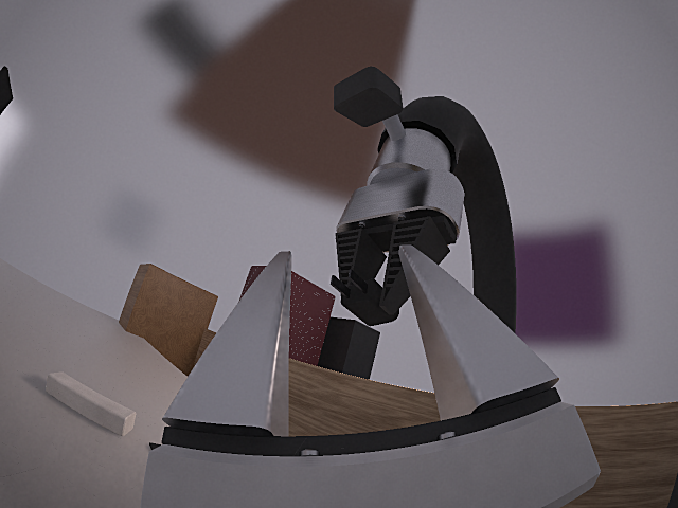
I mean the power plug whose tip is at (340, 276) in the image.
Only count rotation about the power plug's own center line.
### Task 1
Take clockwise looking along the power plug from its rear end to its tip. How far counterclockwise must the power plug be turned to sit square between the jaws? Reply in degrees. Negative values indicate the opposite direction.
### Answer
16
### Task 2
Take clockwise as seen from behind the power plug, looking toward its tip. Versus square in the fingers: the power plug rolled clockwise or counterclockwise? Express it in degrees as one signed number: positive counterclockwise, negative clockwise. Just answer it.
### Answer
-16
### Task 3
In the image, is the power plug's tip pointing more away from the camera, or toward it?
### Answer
Toward
